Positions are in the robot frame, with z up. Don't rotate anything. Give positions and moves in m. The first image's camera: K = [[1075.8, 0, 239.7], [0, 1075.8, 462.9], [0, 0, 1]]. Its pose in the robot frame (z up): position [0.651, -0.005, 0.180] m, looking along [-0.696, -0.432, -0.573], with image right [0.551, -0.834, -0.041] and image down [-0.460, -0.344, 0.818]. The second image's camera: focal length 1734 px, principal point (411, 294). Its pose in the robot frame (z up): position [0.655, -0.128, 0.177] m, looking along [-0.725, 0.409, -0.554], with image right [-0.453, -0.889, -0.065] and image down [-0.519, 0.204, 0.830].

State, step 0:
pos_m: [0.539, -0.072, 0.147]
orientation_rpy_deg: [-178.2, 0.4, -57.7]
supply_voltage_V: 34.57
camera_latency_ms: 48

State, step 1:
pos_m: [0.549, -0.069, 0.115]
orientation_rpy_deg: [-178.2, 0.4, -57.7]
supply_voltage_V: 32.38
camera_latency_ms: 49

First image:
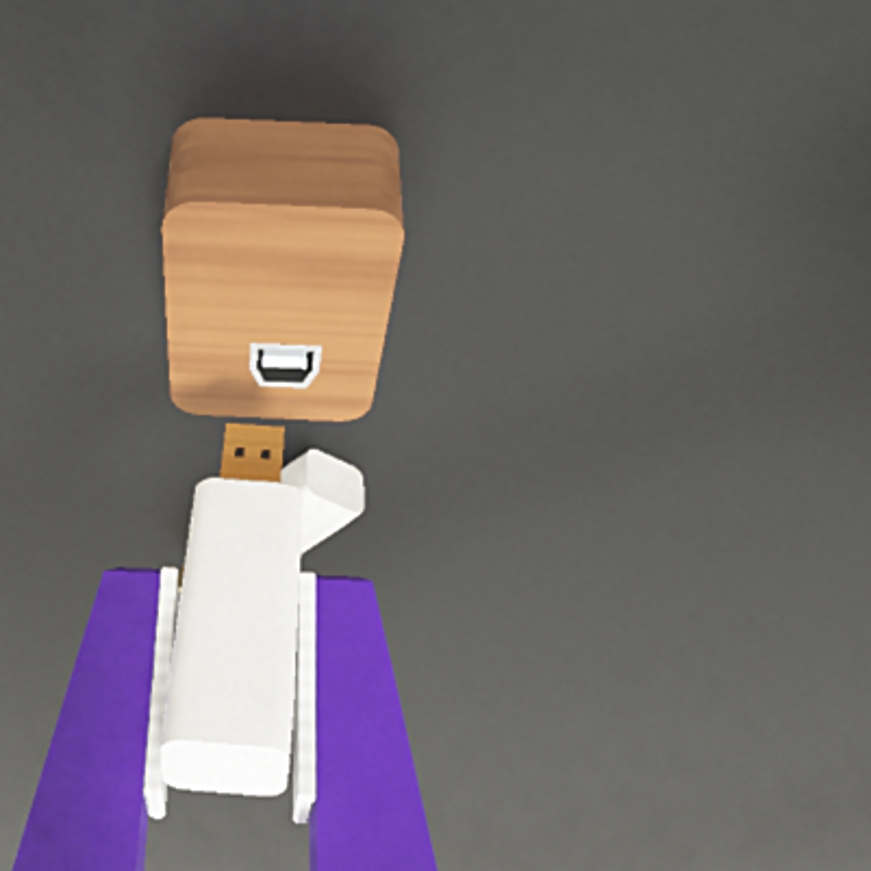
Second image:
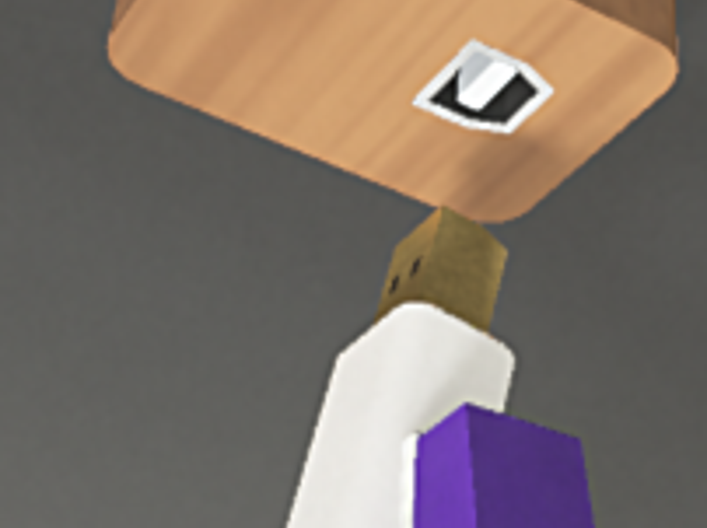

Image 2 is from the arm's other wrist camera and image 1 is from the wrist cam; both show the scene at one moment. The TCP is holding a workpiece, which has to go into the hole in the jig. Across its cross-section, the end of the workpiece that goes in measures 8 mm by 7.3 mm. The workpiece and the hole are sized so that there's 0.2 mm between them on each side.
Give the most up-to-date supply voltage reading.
32.38 V
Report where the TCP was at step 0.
[0.539, -0.072, 0.147]
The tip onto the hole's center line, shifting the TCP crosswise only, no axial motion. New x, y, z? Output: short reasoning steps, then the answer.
Now at [0.549, -0.069, 0.115]
Move by [0.002, -0.003, 0.000]
x: 0.549 + 0.002 = 0.551
y: -0.069 - 0.003 = -0.072
z: 0.115 + 0.000 = 0.115
Answer: [0.551, -0.072, 0.115]
